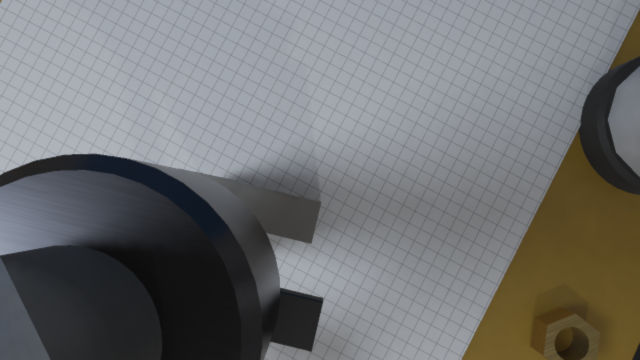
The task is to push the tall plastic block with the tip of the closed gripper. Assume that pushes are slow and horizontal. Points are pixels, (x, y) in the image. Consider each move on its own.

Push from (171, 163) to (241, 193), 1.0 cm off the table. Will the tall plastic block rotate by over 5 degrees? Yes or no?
No

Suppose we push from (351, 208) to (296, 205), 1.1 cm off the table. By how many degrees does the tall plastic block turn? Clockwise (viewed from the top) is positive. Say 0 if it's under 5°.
0

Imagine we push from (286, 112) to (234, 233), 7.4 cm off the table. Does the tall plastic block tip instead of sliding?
Yes
